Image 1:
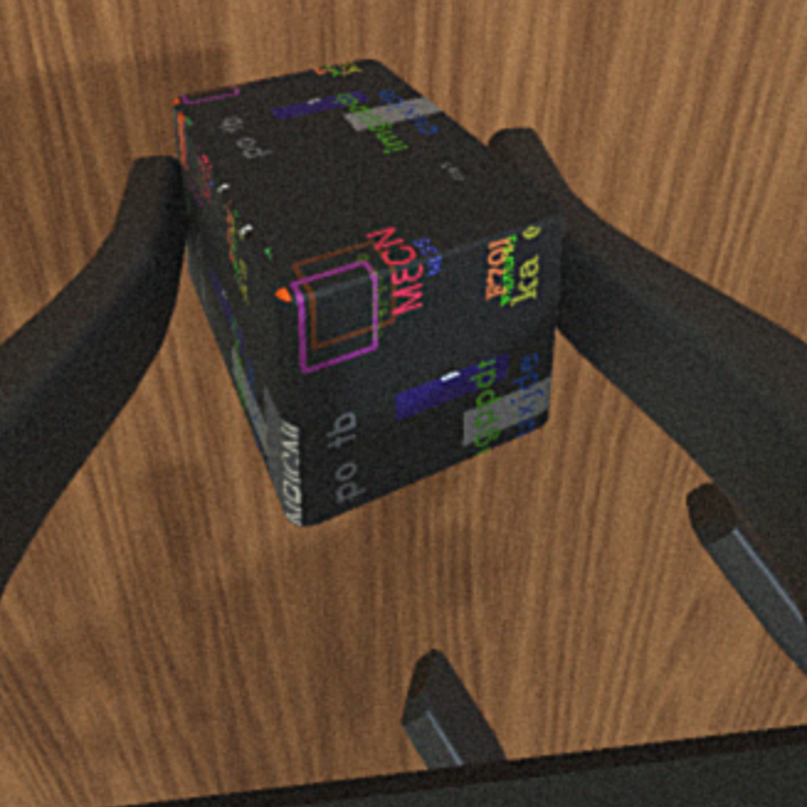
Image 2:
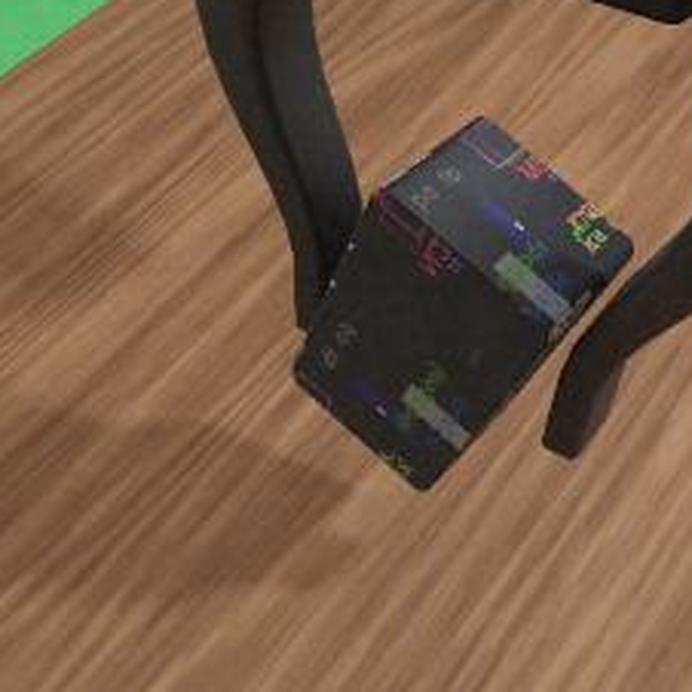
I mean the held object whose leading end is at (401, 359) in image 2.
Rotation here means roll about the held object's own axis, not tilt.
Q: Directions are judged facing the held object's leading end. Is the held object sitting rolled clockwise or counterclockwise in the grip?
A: clockwise

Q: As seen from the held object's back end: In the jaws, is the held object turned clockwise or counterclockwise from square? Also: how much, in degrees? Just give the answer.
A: 20 degrees counterclockwise
